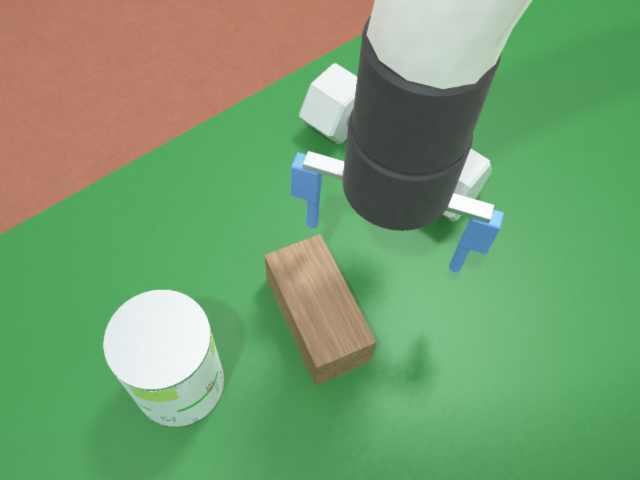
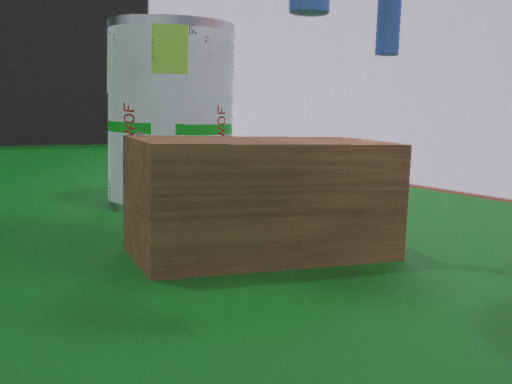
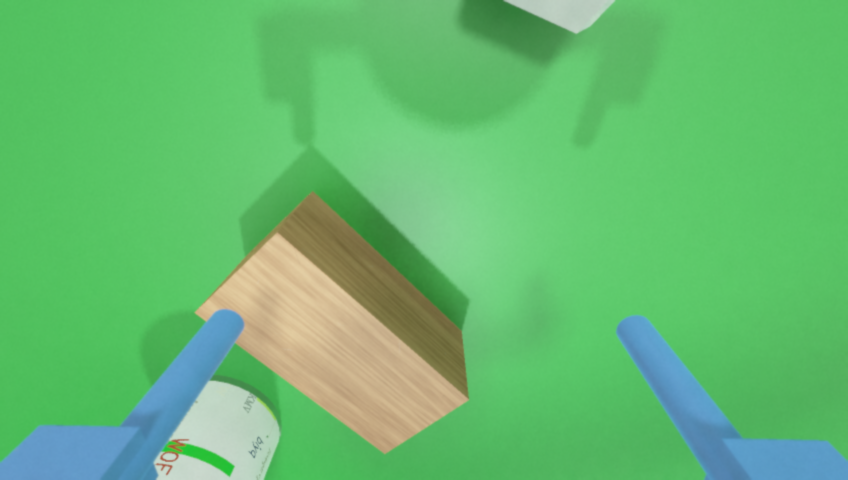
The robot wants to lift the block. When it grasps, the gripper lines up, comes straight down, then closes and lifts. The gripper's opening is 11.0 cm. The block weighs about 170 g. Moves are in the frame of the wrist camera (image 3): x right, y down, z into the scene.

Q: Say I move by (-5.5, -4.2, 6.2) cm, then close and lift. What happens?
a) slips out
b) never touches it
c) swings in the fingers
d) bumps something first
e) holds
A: a

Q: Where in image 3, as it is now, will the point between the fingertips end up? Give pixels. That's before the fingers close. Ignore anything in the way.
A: (303, 202)

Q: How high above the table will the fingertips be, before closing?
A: 1.3 cm

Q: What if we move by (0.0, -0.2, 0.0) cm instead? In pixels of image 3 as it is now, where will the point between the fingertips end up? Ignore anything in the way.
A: (429, 318)

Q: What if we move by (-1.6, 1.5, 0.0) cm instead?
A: (373, 376)
